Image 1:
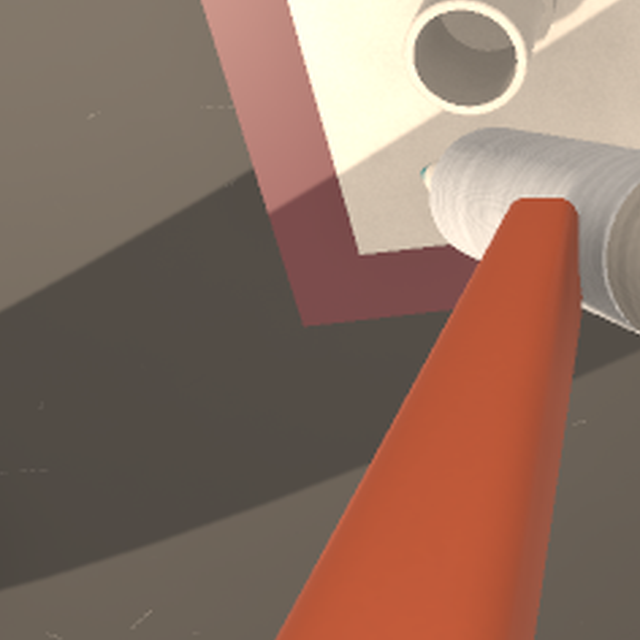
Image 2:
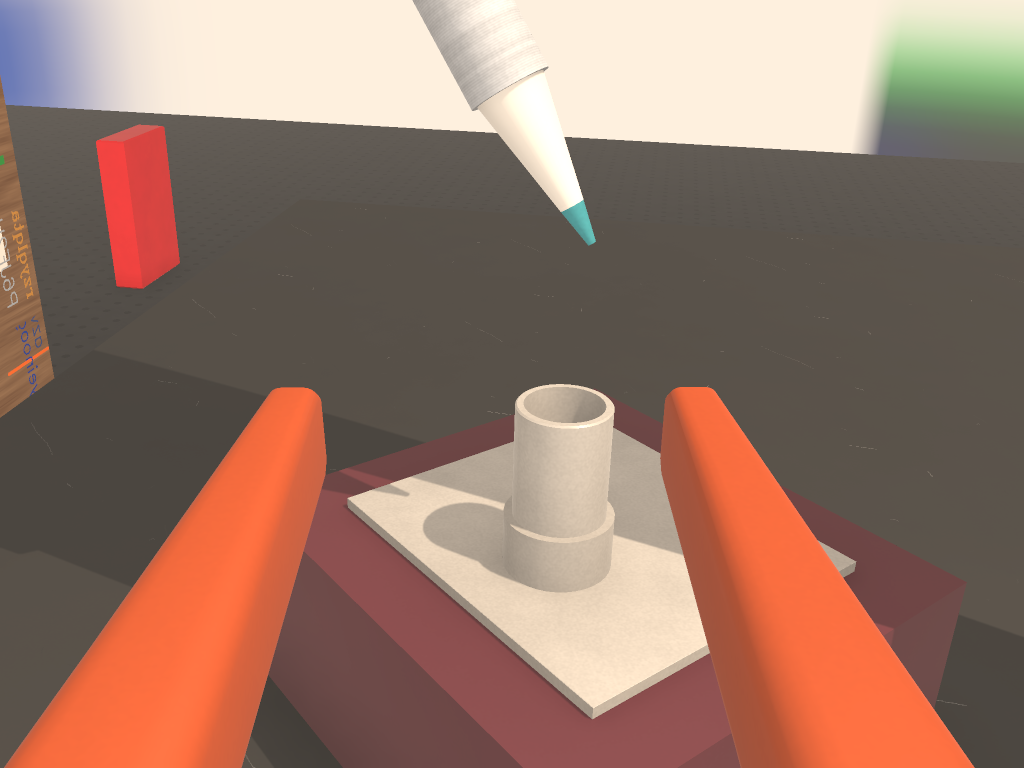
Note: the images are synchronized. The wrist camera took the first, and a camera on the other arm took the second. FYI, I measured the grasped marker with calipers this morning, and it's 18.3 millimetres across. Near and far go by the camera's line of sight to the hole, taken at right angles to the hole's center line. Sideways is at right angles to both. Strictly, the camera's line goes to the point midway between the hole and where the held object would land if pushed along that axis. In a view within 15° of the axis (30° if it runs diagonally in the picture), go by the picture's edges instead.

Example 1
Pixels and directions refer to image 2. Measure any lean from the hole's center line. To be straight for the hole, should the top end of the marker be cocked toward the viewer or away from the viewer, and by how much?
Toward the viewer, 11.1°
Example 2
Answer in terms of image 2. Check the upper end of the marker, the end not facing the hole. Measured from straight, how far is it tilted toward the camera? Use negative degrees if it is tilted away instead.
-11.1°
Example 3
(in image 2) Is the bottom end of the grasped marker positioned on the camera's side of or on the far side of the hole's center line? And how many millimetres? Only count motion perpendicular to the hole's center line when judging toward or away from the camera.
Far side, 2 mm
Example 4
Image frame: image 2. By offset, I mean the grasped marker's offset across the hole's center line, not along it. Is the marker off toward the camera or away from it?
away
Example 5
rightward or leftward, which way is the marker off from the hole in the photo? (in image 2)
rightward
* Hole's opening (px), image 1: (465, 59)
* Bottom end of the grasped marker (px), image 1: (426, 172)
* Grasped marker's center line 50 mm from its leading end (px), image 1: (526, 203)
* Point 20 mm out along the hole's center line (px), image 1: (447, 103)
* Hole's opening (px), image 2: (564, 404)
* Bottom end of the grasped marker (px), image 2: (592, 243)
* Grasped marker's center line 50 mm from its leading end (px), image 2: (478, 29)
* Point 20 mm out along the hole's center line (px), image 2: (569, 322)
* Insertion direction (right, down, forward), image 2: [-0.03, 0.91, 0.42]
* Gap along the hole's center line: 38 mm
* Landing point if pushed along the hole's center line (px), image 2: (582, 402)
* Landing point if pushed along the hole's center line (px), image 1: (462, 80)
